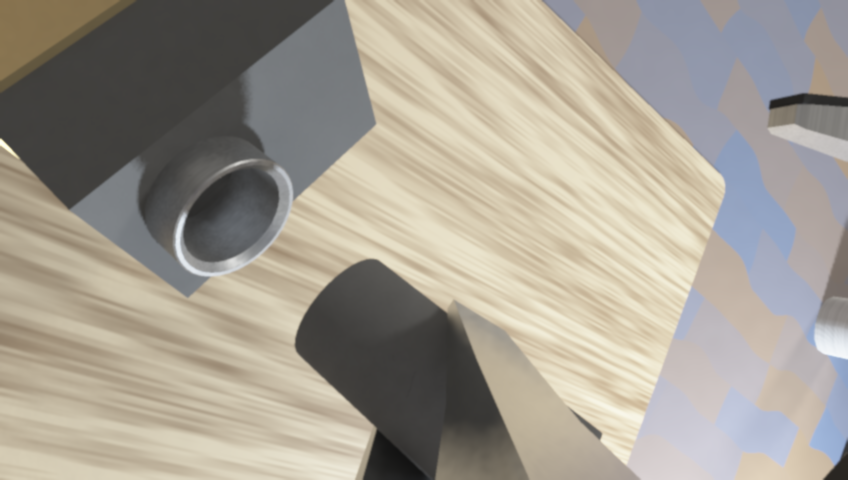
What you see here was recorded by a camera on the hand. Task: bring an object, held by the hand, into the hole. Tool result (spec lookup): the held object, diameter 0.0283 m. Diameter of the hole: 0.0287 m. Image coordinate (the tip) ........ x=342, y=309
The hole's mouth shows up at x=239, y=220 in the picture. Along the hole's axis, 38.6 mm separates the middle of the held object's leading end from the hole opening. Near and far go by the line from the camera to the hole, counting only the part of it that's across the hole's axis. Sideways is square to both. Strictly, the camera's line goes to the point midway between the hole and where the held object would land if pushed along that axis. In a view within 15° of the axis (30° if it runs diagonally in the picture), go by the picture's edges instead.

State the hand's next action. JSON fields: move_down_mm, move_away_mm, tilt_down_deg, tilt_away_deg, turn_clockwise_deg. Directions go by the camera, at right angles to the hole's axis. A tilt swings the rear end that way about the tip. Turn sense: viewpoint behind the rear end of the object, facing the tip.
{"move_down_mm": 0.0, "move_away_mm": 0.0, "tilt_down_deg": 0, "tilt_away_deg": 0, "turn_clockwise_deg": 0}
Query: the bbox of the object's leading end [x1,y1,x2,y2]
[294, 258, 384, 357]
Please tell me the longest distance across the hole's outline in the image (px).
113 px
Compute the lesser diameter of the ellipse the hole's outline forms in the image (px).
73 px
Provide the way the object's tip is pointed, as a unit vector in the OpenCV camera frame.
[-0.75, -0.55, 0.35]
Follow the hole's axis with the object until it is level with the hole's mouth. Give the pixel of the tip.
x=239, y=220
